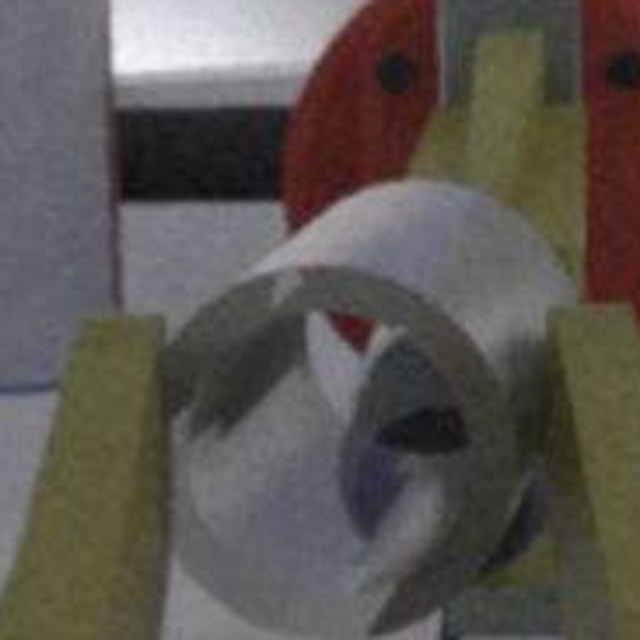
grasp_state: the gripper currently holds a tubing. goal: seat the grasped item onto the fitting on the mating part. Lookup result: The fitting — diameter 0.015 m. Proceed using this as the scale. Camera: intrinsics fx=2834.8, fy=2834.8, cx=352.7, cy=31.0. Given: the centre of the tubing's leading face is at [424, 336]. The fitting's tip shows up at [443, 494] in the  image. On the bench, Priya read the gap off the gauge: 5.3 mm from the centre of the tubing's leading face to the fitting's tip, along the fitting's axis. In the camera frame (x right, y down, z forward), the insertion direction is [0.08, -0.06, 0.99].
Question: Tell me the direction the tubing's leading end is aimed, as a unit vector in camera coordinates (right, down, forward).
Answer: [0.19, -0.09, 0.98]
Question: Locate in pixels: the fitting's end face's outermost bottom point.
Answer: [443, 581]
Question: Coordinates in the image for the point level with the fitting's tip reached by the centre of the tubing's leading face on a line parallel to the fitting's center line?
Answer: [428, 322]
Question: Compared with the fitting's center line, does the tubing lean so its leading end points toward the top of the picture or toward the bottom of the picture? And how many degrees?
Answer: 1° up
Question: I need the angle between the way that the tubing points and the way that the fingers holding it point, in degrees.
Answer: 15
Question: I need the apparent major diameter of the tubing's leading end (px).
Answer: 318
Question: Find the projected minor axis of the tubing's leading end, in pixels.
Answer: 305
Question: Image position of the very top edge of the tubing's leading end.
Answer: [424, 179]
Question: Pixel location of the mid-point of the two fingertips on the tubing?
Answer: [357, 396]
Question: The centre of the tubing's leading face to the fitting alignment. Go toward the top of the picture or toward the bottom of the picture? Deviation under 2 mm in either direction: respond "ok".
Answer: down
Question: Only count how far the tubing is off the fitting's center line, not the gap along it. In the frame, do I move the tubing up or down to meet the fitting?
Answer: down
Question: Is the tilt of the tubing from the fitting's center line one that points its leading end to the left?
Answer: no
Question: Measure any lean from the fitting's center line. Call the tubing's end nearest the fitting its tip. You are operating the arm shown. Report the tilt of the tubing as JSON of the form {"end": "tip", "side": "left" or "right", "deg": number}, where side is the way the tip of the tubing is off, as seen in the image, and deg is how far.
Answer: {"end": "tip", "side": "right", "deg": 6}
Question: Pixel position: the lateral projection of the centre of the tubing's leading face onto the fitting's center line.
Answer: [439, 513]
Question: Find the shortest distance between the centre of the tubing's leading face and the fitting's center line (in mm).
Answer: 11.5
